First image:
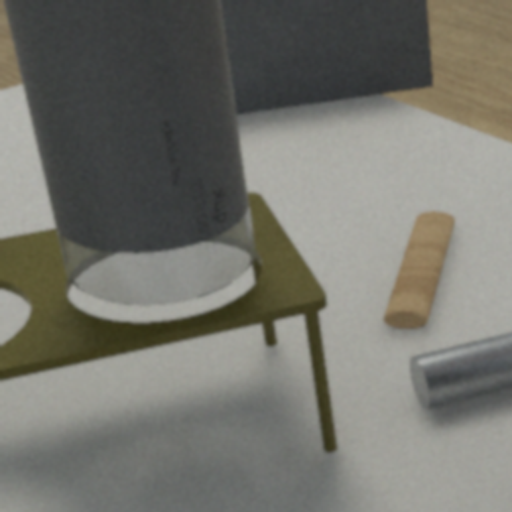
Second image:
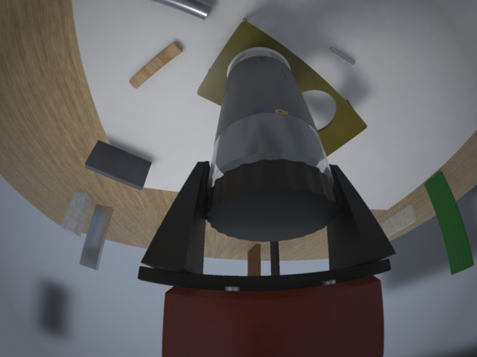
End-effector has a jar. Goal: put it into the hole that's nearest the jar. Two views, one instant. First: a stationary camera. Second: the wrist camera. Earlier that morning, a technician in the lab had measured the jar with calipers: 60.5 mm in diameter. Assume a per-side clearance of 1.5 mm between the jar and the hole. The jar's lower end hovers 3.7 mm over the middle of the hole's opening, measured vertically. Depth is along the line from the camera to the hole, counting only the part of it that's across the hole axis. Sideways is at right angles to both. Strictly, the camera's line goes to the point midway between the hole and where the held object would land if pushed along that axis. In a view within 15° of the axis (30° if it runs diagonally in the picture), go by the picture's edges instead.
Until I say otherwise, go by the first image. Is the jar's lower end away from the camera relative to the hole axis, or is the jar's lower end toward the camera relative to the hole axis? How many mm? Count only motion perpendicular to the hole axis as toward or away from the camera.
0 mm

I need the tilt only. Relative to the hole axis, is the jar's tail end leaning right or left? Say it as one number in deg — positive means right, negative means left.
1

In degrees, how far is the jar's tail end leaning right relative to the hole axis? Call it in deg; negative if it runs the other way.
1
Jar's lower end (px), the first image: [163, 264]
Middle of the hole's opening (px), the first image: [165, 273]
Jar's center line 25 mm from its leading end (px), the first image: [150, 194]
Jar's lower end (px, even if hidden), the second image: [259, 78]
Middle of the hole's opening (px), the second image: [259, 77]
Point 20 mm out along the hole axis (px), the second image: [260, 86]
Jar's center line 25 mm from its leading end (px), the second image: [261, 90]
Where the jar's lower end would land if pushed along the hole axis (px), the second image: [259, 77]
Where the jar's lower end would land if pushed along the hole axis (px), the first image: [165, 274]
